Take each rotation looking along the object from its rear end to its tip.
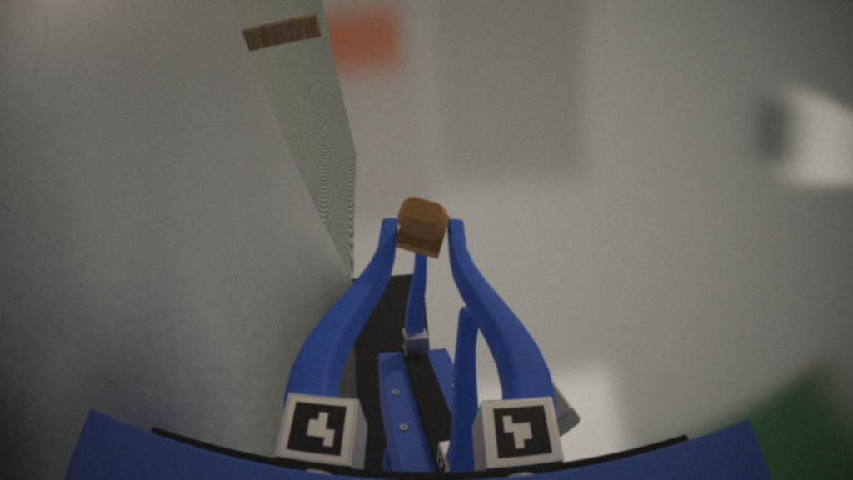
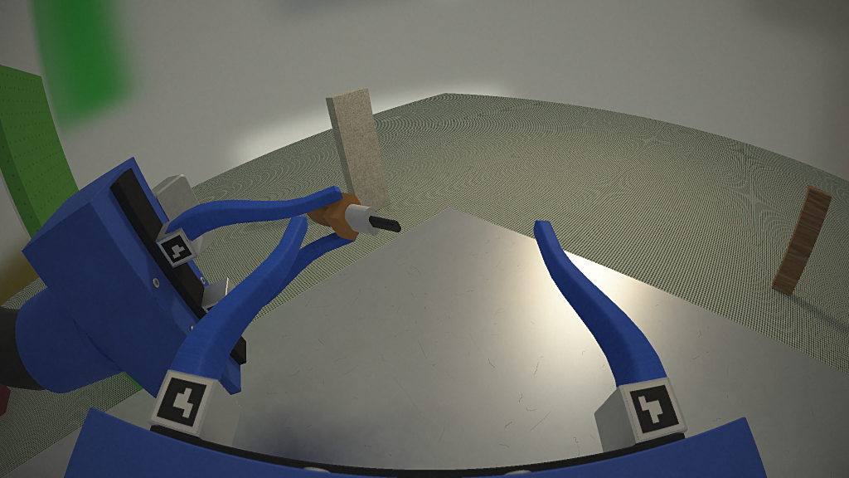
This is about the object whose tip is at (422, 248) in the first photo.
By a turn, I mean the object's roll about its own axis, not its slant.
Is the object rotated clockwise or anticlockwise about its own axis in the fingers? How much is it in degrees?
15° clockwise
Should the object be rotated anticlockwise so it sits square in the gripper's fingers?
Yes
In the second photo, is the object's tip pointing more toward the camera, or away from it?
Toward
